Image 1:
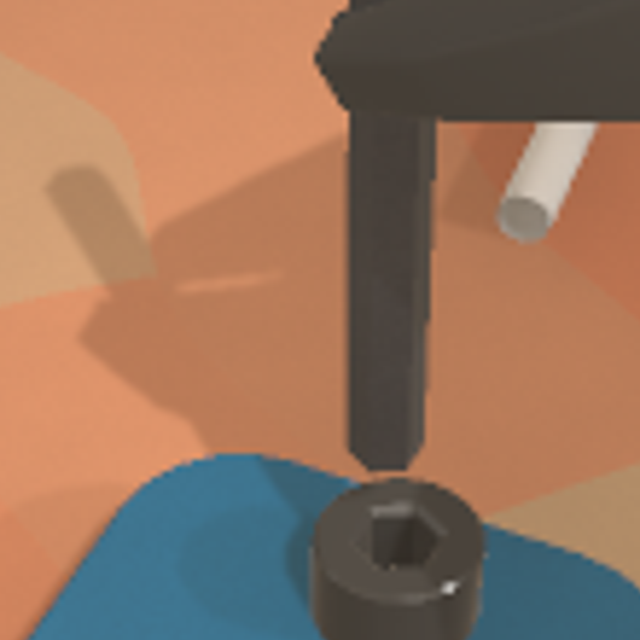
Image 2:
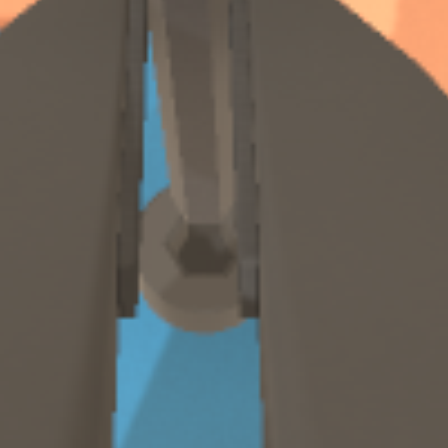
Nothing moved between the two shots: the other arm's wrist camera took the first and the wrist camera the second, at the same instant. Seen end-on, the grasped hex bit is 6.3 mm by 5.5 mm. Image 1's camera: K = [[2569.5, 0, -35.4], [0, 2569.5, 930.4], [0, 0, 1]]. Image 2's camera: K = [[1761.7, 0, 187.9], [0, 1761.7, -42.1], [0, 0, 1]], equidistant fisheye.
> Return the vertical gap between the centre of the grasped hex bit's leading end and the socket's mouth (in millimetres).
9.4 mm
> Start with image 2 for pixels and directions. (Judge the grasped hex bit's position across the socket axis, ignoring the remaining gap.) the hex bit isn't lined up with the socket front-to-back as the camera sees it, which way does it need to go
forward, toward the camera
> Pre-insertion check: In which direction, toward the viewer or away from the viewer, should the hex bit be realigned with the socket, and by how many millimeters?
Toward the viewer, 1.6 mm
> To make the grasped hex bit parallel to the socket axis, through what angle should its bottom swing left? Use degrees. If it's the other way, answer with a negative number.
2
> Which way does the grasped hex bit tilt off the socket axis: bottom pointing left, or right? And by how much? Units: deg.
Right, 2°
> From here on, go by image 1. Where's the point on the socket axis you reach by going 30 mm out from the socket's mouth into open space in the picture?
[417, 254]
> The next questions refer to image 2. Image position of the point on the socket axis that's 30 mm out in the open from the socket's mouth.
[208, 138]
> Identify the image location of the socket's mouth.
[205, 242]
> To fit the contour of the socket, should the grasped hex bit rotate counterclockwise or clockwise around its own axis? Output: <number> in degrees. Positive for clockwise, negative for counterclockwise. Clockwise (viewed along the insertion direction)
0
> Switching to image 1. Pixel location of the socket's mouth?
[399, 536]
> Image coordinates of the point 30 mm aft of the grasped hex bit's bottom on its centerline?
[391, 154]
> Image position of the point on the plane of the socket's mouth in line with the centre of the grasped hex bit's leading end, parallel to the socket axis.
[380, 531]
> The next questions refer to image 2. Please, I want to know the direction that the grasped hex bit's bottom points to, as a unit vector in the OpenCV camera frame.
[0.04, 0.45, 0.89]
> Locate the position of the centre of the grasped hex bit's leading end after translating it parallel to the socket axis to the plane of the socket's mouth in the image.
[203, 227]
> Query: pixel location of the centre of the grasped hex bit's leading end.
[204, 197]
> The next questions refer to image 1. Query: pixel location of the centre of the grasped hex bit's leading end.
[384, 450]
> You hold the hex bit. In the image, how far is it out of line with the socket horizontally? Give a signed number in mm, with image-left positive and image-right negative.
+1.6 mm
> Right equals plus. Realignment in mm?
1.6 mm
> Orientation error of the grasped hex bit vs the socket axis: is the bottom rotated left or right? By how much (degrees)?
Right, 1°
